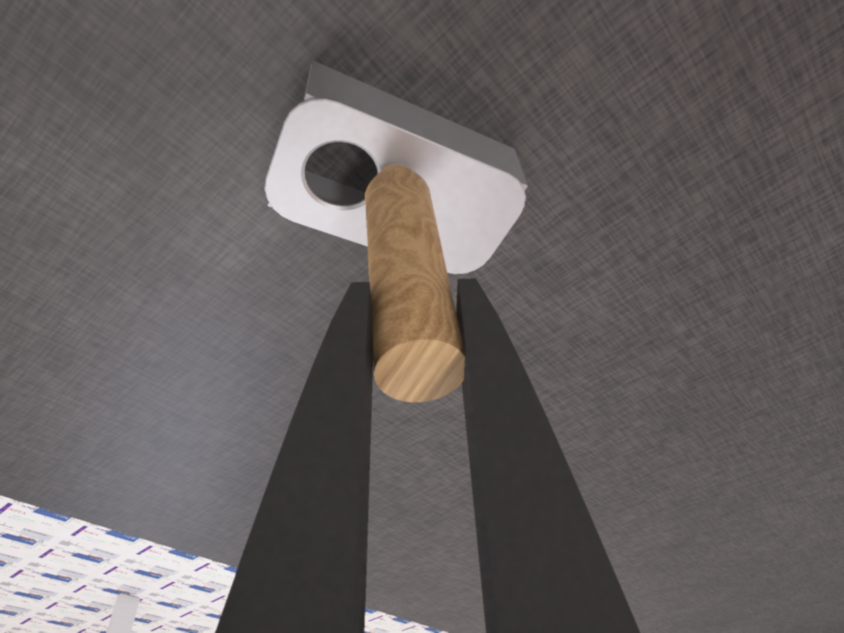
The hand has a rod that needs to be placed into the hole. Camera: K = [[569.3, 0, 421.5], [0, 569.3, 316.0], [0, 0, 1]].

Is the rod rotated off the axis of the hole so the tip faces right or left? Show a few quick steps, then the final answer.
Tip at (395, 178)
50 mm back along its center line: (407, 271)
If it were straight, that would be at (400, 276)
The difference has a component of 6.5 px right
At about 3.69 px/mm, that's 6.5 / 3.69 = 1.8 mm
Its tail end leans asin(1.8 / 50) = 2° that way, so its tip points left
=> left
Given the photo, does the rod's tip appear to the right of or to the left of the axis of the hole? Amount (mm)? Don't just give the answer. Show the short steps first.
Tip at (395, 178), hole at (341, 177)
Gap along the axis ≈ 1.6 mm
Pushed straight in, it lands at (395, 176)
Its miss has a component of 53.7 px right
Scale that way ≈ 3.0 px/mm
Offset = 53.7 / 3.0 = 17.9 mm
=> right, 17.9 mm
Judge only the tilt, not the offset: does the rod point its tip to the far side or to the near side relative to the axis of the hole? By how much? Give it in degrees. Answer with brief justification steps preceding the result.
If it were straight, the rod would be seen about 31° from end-on
It's seen about 29° from end-on
Its tail end leans 31 - 29 = 2° to the near side, so its tip points to the far side
=> far side, 2°
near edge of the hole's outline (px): (340, 143)
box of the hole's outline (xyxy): [304, 143, 378, 207]
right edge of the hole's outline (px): (378, 178)
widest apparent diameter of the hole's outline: 74 px
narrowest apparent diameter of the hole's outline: 64 px
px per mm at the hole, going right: 3.0
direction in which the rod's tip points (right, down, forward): [-0.10, -0.68, 0.73]
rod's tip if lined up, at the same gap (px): (341, 179)
